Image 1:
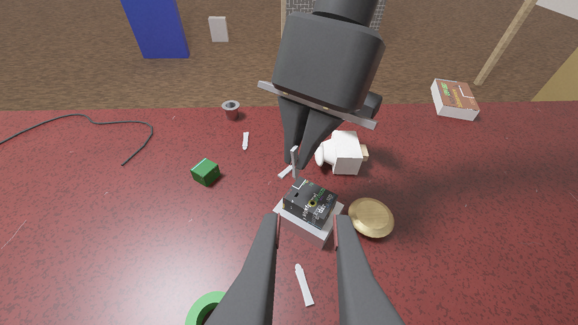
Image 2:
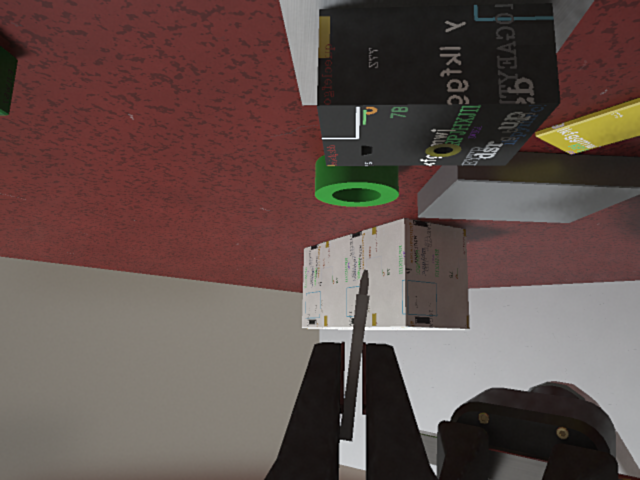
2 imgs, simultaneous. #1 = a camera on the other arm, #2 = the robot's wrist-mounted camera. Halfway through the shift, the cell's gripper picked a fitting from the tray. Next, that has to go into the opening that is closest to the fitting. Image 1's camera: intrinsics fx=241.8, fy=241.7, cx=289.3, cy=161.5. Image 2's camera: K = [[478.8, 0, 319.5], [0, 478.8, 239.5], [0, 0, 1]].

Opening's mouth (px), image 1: (296, 194)
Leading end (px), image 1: (296, 179)
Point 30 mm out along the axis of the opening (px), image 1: (298, 176)
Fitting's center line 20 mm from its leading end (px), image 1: (295, 164)
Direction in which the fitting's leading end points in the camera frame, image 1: [0.07, 0.72, 0.69]
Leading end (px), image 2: (365, 270)
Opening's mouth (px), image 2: (366, 150)
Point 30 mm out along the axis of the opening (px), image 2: (366, 270)
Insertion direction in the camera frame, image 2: [0.02, -0.98, 0.20]
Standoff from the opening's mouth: 29.4 mm
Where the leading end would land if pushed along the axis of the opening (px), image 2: (366, 156)
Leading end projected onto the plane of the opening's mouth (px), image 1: (294, 197)

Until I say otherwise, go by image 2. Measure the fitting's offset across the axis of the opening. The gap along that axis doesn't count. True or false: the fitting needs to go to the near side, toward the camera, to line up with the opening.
True

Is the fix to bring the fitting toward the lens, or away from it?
Toward the lens, 3.7 mm.

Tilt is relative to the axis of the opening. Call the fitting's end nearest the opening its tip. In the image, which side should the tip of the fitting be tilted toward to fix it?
Left

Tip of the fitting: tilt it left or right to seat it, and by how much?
Left by 7°

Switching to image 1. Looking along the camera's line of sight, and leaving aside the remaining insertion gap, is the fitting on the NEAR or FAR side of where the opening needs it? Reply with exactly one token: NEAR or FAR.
NEAR

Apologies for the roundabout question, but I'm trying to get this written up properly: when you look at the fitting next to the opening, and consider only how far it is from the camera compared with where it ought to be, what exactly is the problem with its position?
It's too close to the camera

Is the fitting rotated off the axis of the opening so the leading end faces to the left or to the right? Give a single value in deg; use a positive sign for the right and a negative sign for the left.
6

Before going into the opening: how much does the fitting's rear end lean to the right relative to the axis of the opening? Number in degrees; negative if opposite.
-6
